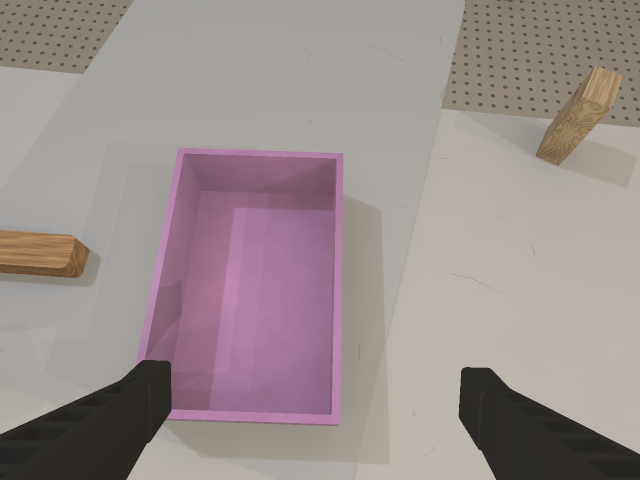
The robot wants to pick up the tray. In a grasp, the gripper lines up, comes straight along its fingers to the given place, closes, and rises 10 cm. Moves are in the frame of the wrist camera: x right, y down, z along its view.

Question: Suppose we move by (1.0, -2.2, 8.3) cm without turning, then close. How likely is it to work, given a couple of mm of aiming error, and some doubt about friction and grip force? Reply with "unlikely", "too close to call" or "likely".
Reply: likely

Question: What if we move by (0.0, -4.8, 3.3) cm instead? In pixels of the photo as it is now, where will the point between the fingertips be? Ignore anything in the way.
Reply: (316, 245)

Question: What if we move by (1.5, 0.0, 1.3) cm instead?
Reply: (357, 378)
